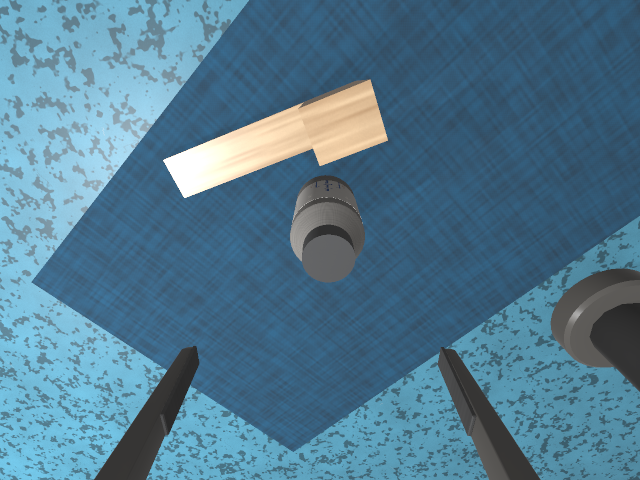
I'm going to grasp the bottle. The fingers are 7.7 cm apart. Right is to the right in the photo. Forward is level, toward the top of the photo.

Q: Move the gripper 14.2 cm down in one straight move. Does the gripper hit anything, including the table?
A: No.

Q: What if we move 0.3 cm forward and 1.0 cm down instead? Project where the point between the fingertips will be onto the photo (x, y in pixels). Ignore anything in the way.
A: (318, 327)

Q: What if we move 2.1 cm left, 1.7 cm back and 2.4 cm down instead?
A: (266, 344)

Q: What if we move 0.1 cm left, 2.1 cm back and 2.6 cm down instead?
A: (315, 350)
